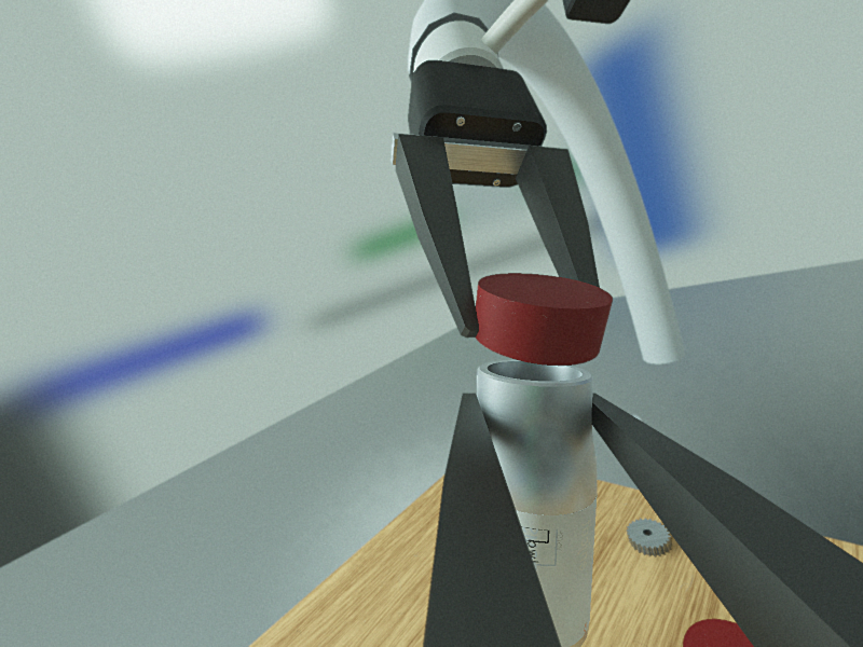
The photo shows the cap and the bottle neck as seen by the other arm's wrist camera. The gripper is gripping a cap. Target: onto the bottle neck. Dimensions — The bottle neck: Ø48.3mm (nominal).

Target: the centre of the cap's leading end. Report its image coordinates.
[533, 337]
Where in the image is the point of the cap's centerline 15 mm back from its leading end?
[539, 304]
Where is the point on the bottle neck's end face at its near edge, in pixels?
[532, 382]
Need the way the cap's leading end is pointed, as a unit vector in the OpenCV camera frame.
[-0.05, 0.93, 0.37]
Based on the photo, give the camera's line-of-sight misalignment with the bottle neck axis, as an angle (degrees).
78.1
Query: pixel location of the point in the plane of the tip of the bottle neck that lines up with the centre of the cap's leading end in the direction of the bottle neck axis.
[532, 369]
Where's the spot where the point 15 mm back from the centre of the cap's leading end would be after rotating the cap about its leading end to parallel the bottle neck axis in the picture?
[534, 302]
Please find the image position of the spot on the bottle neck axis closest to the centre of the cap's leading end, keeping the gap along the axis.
[534, 337]
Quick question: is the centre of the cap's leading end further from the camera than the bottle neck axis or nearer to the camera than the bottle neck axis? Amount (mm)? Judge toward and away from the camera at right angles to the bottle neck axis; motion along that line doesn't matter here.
Can't tell exactly from this view: somewhere between 9.0 mm nearer and 1.0 mm further. A closer look or another angle would help.
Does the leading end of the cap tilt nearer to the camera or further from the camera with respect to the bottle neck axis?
further
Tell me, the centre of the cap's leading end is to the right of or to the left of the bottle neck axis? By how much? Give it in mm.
0.2 mm left
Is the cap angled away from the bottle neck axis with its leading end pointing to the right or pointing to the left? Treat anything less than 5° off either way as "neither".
left
